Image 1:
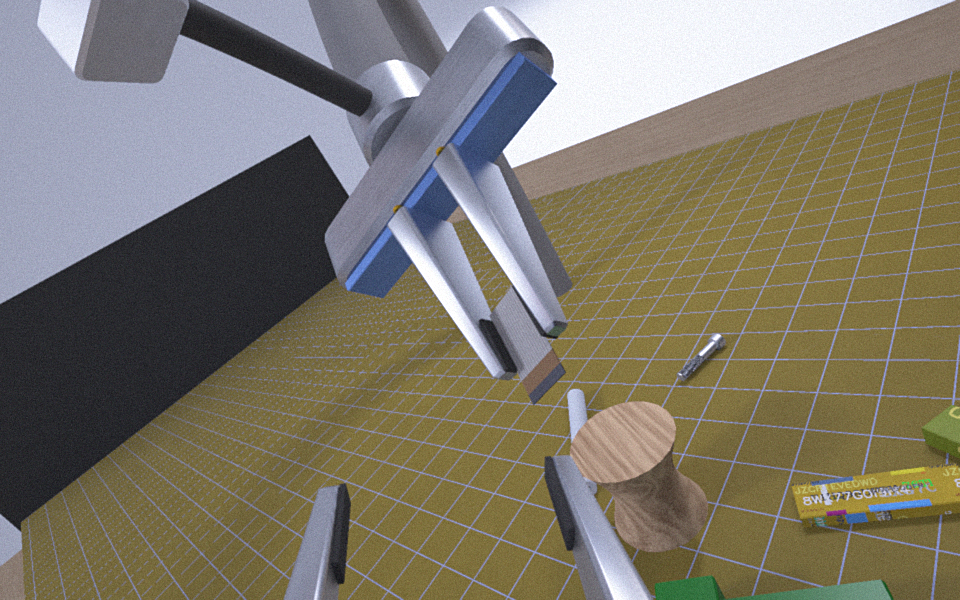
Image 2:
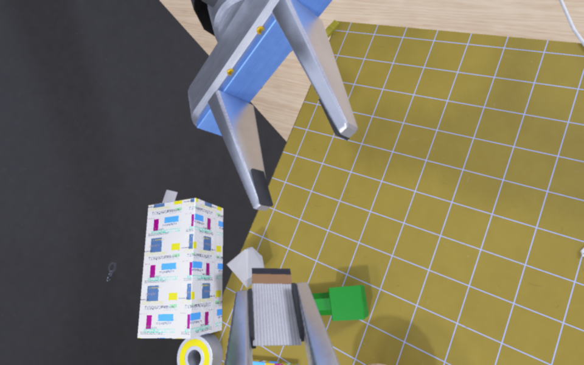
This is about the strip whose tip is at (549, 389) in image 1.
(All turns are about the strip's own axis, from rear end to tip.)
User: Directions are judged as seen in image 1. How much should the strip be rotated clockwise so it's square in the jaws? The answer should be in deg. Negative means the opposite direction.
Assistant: +10.8
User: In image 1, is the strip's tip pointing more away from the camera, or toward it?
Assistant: Toward
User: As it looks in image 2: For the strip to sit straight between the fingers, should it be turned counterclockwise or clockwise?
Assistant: Counterclockwise
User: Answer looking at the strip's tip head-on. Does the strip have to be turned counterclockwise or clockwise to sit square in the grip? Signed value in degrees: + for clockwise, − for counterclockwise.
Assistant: +10.8
